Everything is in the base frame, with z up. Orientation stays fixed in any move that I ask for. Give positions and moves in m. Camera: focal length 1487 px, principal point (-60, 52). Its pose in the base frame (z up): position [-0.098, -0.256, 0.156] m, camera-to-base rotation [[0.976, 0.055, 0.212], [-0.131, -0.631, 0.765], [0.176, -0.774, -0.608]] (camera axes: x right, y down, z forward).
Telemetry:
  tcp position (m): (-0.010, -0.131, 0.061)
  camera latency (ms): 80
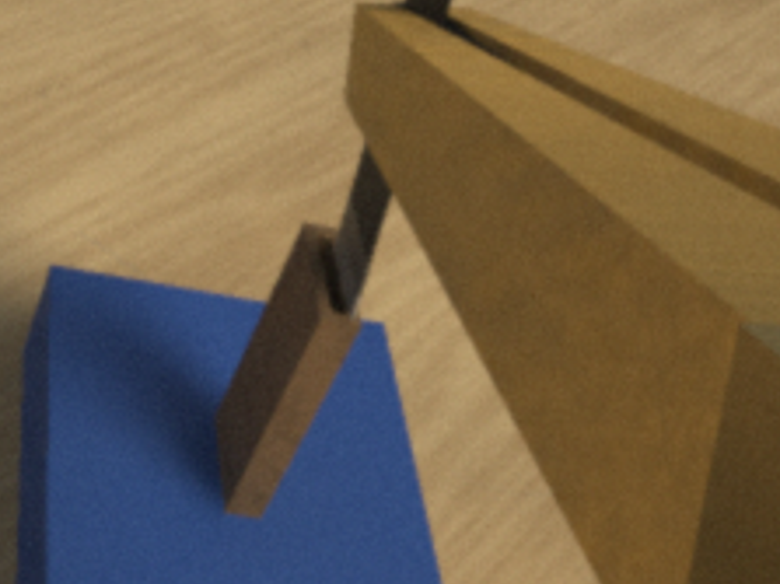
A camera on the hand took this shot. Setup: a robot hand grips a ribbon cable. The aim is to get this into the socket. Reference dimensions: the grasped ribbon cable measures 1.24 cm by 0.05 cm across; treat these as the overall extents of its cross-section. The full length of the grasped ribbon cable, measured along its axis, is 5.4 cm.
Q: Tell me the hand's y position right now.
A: -0.131 m
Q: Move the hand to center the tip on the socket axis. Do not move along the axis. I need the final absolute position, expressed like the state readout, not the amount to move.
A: (-0.011, -0.129, 0.061)
